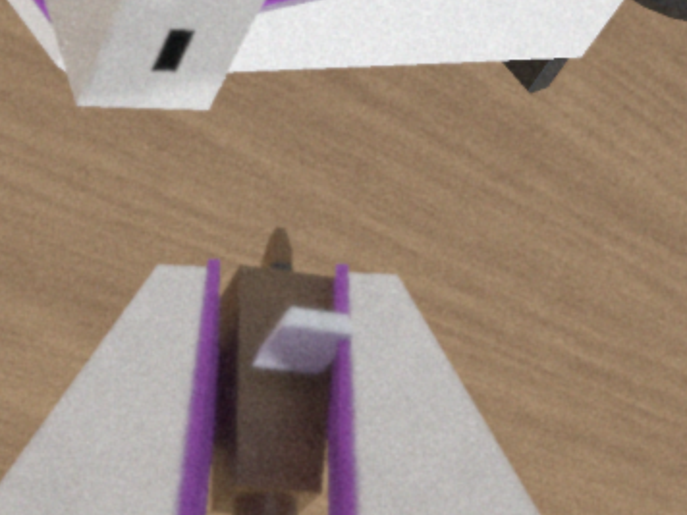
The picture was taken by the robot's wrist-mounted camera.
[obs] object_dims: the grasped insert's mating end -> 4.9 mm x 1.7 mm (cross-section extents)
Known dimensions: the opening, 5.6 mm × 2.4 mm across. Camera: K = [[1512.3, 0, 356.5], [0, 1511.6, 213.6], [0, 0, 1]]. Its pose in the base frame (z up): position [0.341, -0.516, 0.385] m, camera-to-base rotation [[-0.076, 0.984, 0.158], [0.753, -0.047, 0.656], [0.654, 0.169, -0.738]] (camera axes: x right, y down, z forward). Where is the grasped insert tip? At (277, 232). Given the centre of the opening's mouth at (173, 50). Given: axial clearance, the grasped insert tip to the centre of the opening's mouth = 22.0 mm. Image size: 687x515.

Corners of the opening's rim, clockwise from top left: (171, 29), (194, 30), (175, 71), (152, 70)
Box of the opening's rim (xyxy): [152, 29, 194, 71]
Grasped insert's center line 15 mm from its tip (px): (270, 392)
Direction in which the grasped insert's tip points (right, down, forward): [0.02, -0.91, 0.42]
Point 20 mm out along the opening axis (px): (231, 215)
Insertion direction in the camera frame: [-0.32, -0.79, 0.52]
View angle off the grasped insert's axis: 66 degrees
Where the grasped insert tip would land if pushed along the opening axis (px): (209, 52)

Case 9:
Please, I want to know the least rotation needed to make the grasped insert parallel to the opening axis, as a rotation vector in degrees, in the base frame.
[-11, -18, 7]

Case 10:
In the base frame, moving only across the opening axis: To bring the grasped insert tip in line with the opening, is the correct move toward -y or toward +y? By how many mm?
3.8 mm -y

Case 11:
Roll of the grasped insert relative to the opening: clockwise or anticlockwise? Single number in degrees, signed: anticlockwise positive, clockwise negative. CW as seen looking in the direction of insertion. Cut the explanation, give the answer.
9

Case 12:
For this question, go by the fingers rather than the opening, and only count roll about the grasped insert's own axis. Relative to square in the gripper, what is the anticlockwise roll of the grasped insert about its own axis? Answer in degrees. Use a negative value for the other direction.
-14

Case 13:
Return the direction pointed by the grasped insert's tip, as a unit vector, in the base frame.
[-0.83, 0.33, -0.45]

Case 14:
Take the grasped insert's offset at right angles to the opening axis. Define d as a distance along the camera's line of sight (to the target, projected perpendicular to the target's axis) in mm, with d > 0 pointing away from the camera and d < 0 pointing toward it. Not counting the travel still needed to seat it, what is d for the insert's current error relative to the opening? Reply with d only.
2.1

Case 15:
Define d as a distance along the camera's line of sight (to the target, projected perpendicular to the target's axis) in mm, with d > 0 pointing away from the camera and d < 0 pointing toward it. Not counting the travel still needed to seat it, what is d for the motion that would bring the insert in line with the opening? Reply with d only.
-2.1

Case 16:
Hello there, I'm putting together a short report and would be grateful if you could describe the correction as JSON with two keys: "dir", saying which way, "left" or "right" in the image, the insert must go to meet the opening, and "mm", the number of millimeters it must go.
{"dir": "left", "mm": 3.3}

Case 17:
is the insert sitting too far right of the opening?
yes

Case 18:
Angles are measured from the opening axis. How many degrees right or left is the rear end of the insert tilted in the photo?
21° left.

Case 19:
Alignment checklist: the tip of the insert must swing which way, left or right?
left

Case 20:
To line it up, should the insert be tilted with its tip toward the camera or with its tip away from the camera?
Tilt it 6° with its tip away from the camera.
